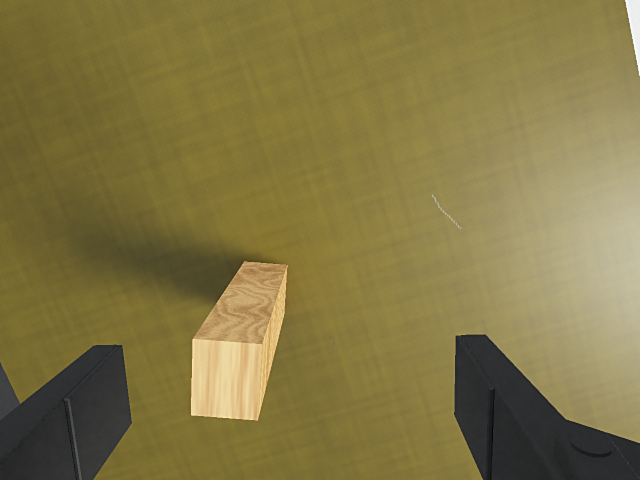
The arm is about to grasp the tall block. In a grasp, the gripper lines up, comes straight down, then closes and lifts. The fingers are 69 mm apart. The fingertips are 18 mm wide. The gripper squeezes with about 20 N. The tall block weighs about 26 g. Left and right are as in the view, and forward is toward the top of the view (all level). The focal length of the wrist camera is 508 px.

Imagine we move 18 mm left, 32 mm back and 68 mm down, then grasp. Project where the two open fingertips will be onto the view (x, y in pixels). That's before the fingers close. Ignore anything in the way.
[158, 373] and [351, 367]

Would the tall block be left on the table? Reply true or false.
false
